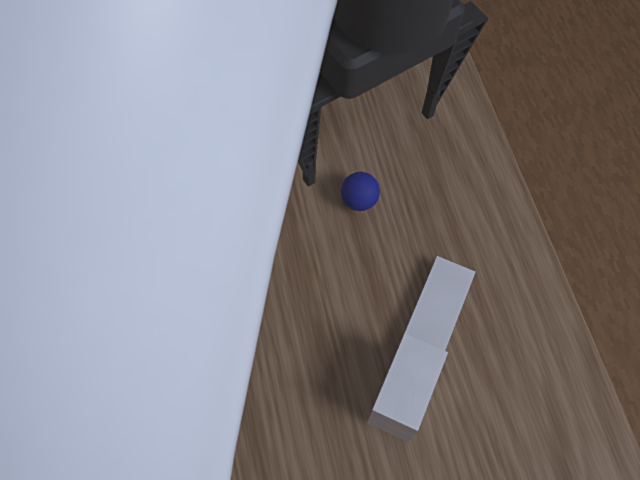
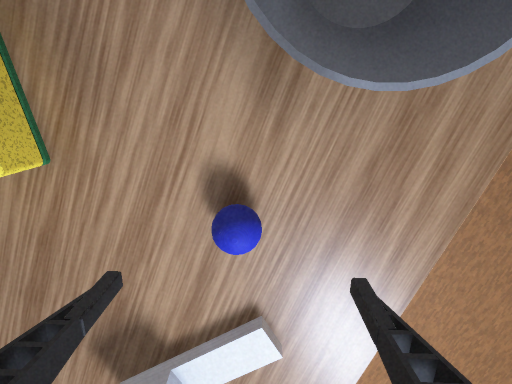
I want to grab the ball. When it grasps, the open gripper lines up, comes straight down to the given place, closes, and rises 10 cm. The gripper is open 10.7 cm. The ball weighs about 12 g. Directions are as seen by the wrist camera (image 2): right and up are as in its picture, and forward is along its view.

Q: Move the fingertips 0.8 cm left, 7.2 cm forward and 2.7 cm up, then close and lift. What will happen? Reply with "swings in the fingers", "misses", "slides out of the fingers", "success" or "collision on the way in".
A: success

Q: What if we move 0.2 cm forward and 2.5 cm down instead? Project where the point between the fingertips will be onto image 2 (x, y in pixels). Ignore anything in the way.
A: (236, 333)

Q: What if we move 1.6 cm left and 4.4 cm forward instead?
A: (215, 259)
